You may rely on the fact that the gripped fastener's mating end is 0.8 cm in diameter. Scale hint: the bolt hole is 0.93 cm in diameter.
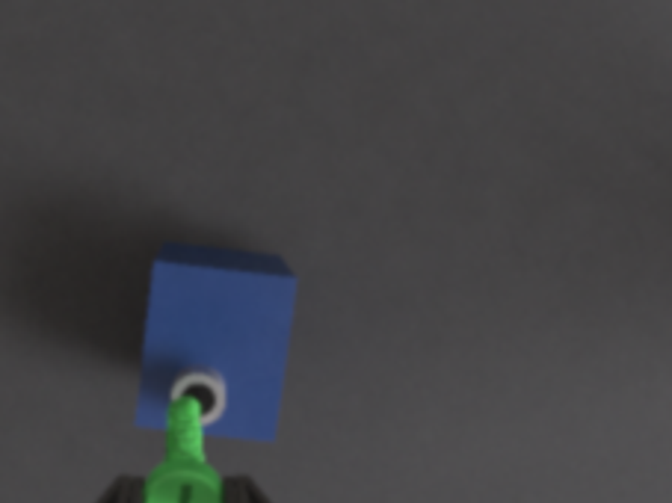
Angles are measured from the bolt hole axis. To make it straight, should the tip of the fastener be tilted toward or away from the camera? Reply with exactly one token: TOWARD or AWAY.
AWAY
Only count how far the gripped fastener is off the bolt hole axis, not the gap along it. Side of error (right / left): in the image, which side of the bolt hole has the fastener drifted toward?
Left
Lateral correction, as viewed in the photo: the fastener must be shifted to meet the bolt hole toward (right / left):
Right
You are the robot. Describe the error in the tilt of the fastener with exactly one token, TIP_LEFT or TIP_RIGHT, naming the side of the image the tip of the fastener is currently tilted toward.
TIP_LEFT
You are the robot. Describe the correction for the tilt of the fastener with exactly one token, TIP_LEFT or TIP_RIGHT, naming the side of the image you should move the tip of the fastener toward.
TIP_RIGHT
